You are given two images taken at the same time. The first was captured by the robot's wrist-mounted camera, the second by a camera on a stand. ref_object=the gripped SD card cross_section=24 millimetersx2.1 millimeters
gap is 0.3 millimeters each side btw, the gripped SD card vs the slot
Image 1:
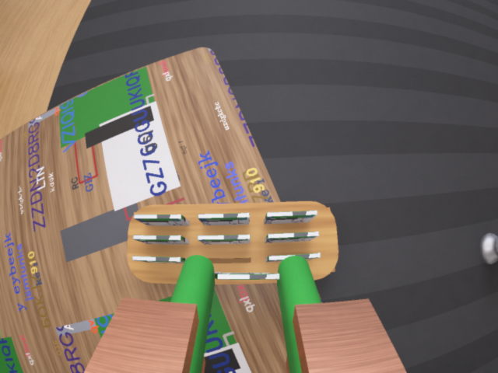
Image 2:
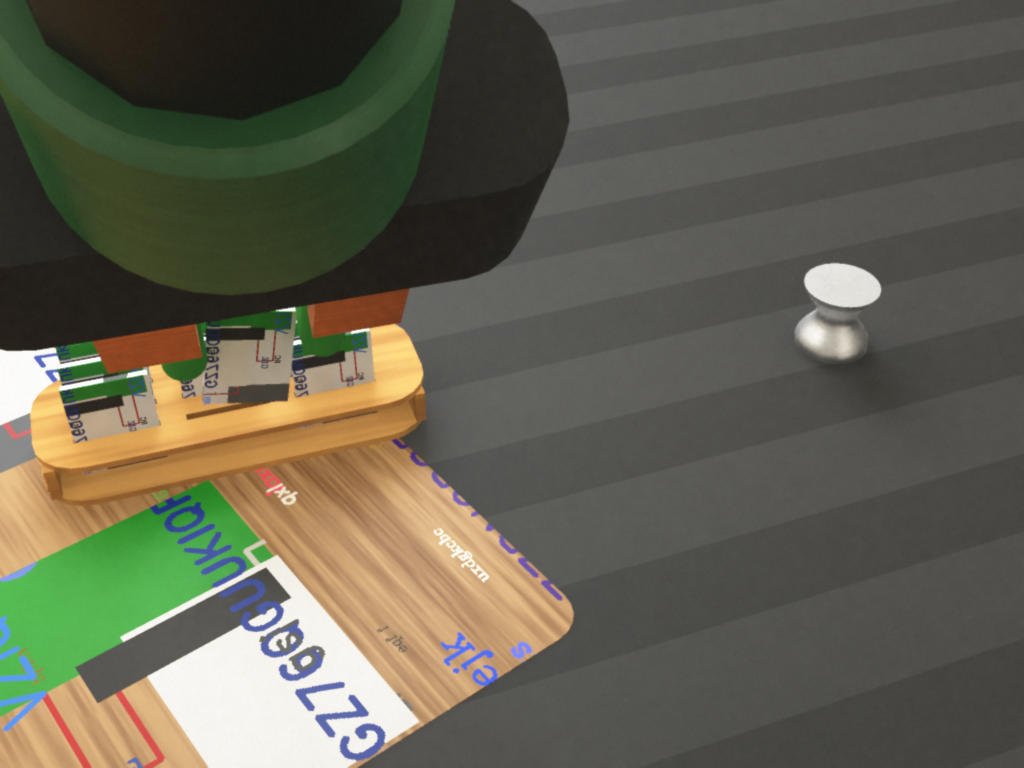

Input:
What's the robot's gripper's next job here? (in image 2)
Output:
Tilt the gripped SD card's rear end 11° to the left, pivoting on its leading end. Shift the gripped SD card 5.1 mm to the left and 7.1 mm further from the camera. Then slide it straight in.
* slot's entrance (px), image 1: (227, 260)
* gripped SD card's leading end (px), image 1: (236, 274)
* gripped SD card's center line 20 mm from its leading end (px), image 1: (243, 276)
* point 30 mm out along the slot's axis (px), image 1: (222, 258)
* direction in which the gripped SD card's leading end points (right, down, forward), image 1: [-0.20, 0.29, 0.94]
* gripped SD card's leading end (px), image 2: (245, 400)
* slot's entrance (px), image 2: (228, 408)
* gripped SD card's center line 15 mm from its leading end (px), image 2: (248, 359)
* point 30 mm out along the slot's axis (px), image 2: (213, 327)
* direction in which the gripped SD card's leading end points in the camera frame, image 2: [-0.18, 0.79, 0.59]
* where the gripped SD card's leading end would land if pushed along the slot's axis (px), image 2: (248, 420)
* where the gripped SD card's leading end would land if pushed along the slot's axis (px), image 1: (236, 274)

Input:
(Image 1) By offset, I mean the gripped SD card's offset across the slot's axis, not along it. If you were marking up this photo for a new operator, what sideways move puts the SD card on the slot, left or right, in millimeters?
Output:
Left, 5.0 mm

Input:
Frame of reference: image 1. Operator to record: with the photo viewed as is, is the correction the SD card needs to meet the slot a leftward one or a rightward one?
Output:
Leftward
